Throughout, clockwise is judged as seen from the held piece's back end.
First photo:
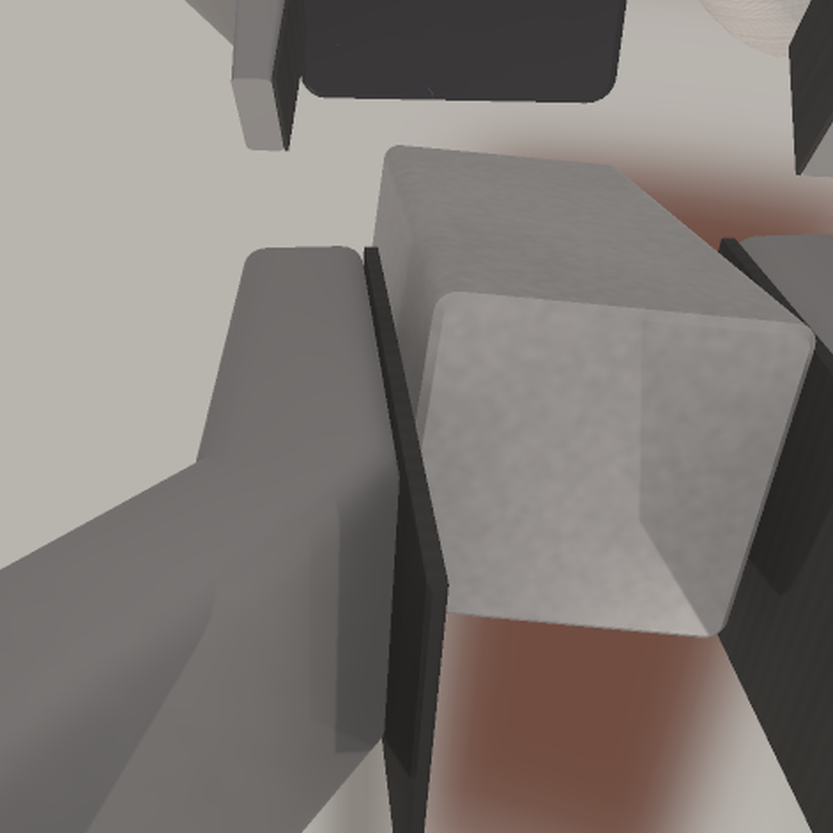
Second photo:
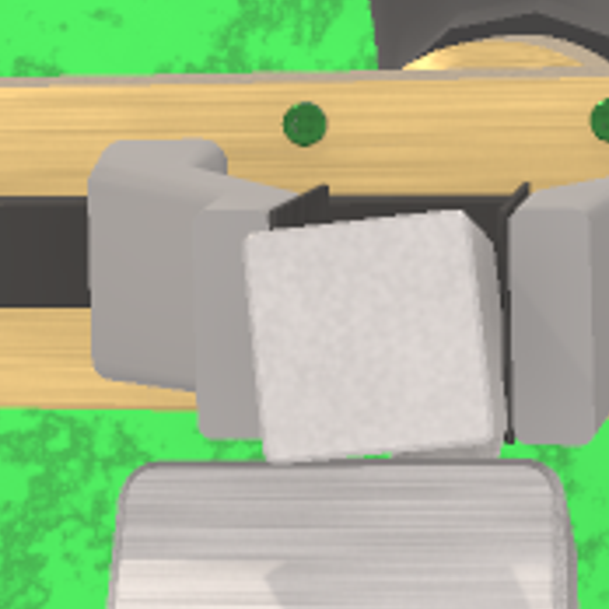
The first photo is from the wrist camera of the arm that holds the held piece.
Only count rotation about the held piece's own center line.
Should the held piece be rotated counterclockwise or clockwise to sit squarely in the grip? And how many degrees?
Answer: Counterclockwise, 6 degrees
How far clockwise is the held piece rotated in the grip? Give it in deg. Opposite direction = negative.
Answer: 6
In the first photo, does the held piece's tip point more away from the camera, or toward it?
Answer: Away
